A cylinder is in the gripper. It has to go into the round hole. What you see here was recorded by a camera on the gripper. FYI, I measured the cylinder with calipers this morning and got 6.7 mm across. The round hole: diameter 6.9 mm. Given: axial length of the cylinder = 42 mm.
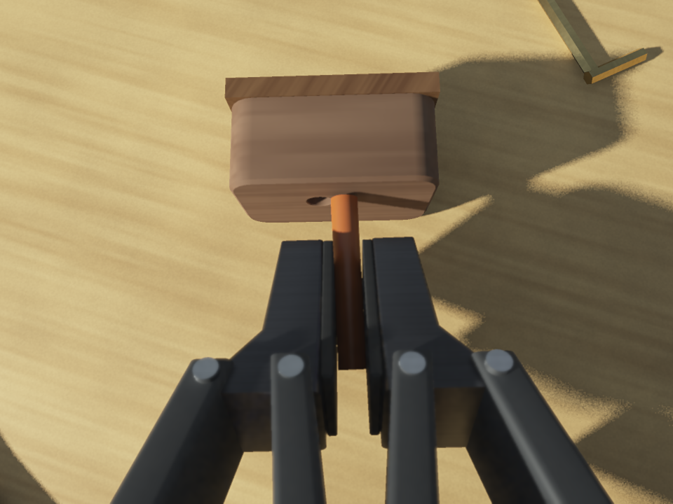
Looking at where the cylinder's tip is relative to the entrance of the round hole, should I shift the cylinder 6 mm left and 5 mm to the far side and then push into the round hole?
Yes. It's already straight, so go ahead.
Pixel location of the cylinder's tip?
x=344, y=198
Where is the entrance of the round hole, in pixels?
x=320, y=201
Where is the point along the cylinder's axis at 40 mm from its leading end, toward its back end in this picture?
x=352, y=361
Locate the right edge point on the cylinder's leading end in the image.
x=357, y=198
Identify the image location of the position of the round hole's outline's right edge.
x=333, y=201
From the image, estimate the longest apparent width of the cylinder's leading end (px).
27 px
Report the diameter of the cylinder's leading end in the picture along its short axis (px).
9 px
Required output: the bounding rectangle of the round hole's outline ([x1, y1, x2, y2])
[306, 197, 333, 205]
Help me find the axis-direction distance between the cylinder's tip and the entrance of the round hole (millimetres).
1 mm
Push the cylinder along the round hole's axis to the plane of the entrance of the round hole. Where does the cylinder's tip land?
x=344, y=194
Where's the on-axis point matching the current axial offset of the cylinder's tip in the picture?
x=320, y=205
